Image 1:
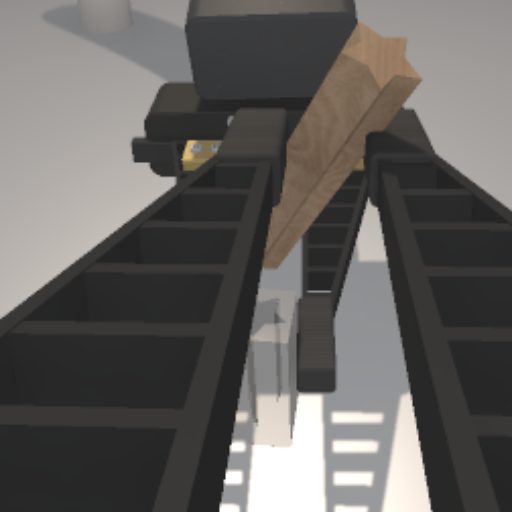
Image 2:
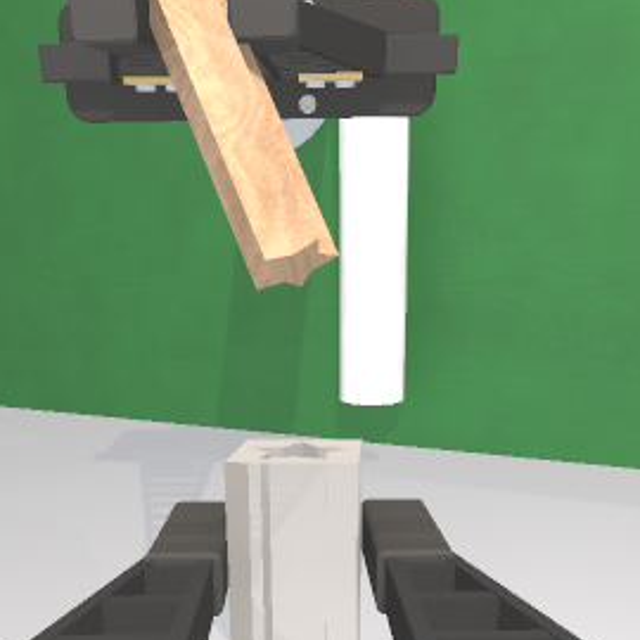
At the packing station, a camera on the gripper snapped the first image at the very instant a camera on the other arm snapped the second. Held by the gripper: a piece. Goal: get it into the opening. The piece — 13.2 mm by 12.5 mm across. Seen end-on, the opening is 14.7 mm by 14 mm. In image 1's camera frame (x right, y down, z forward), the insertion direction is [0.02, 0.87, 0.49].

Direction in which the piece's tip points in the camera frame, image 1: [-0.32, 0.54, 0.77]
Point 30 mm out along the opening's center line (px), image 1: (252, 217)
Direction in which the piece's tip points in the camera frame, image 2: [0.36, 0.92, -0.17]
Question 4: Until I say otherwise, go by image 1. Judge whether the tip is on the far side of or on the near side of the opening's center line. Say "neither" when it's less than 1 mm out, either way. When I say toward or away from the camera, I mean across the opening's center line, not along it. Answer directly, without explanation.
Near side
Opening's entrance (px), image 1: (257, 313)
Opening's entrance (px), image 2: (297, 450)
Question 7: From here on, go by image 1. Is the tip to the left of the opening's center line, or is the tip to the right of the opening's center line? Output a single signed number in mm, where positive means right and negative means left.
-0.9
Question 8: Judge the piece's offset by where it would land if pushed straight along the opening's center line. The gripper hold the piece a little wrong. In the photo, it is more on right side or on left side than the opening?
Left side
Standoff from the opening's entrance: 25.7 mm
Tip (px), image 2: (296, 266)
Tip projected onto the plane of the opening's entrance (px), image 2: (298, 441)
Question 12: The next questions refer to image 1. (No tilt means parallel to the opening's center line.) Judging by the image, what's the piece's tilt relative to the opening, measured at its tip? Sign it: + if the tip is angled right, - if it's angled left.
-18°
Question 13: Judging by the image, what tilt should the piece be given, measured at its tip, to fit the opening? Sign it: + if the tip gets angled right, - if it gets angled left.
18°
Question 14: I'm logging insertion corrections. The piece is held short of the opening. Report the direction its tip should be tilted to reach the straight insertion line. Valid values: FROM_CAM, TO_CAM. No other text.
TO_CAM
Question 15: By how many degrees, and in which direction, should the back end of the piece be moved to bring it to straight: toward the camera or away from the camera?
27°, away from the camera
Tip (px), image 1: (250, 253)
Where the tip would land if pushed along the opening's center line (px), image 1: (255, 336)
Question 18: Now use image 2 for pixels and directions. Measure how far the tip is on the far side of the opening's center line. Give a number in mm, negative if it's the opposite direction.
8.2
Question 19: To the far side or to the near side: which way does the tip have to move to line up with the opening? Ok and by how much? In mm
Near side, 8.2 mm
